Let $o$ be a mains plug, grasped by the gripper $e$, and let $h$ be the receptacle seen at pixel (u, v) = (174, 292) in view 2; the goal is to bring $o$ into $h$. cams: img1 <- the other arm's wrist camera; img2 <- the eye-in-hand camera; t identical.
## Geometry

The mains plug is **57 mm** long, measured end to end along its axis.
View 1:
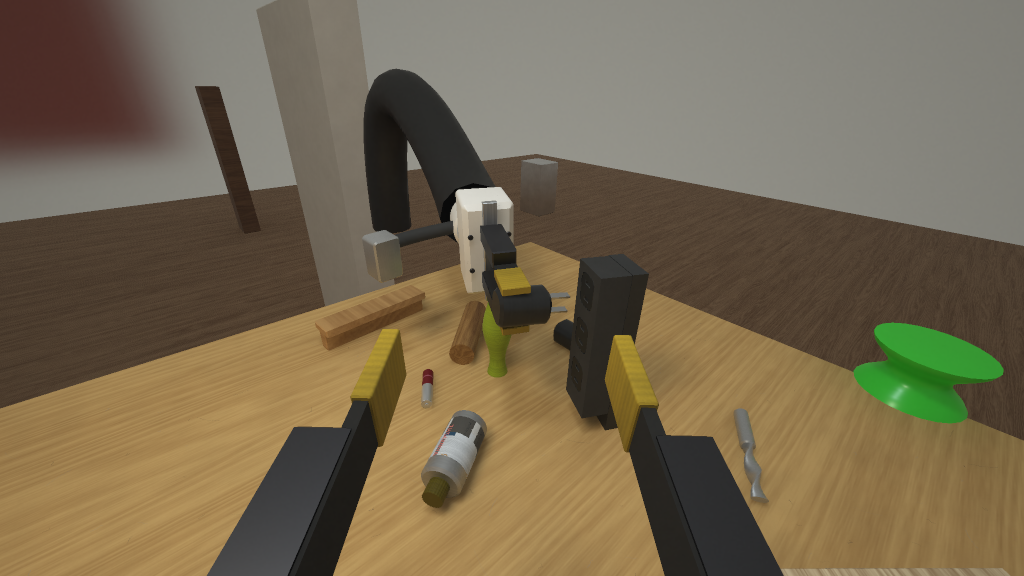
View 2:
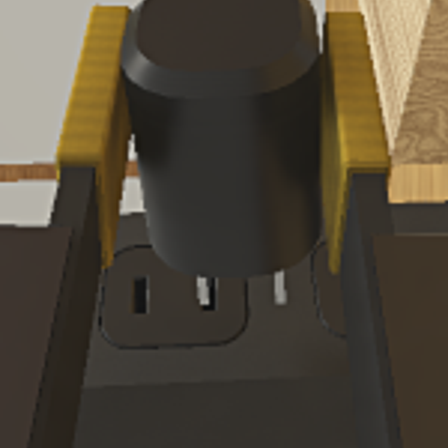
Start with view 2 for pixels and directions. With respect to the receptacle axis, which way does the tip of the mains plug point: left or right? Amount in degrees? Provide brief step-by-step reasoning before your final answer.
Tip at (242, 288)
50 mm back along its center line: (222, 56)
If it were straight, that would be at (243, 62)
The difference has a component of 20.3 px left
At about 7.05 px/mm, that's 20.3 / 7.05 = 2.9 mm
Its back end leans asin(2.9 / 50) = 3° that way, so its tip points right
Answer: right, 3°
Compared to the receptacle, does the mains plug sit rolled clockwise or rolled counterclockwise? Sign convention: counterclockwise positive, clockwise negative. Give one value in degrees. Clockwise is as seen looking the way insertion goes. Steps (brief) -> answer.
Across its tip, its midline runs from (201, 290) to (284, 287)
Matched to the receptacle, that would run from (201, 292) to (284, 285)
So it's rolled about 3° clockwise
Answer: -3
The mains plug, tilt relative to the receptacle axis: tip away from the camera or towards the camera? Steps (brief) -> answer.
Tip at (242, 288)
50 mm back along its center line: (222, 56)
If it were straight, that would be at (243, 62)
The difference has a component of 6.4 px away from the camera
At about 4.63 px/mm, that's 6.4 / 4.63 = 1.4 mm
Its back end leans asin(1.4 / 50) = 2° that way, so its tip points towards the camera
Answer: towards
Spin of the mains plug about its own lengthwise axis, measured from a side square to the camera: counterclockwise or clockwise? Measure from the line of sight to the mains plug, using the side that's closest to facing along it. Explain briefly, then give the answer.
Across its tip, its midline runs from (201, 290) to (284, 287)
Square to the camera, that would run from (201, 293) to (284, 284)
So it's rolled about 5° clockwise
Answer: clockwise
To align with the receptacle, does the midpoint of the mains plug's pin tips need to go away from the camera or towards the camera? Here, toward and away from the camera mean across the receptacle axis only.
away
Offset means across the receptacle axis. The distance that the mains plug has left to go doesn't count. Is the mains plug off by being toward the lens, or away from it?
Toward the lens, 7.9 mm.
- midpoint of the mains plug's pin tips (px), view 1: (567, 302)
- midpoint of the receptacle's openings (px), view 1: (586, 291)
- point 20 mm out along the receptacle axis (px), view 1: (561, 294)
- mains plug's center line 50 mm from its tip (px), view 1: (504, 306)
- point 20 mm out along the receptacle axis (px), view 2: (170, 218)
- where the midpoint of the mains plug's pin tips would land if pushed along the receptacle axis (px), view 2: (242, 329)
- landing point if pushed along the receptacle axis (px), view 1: (580, 300)
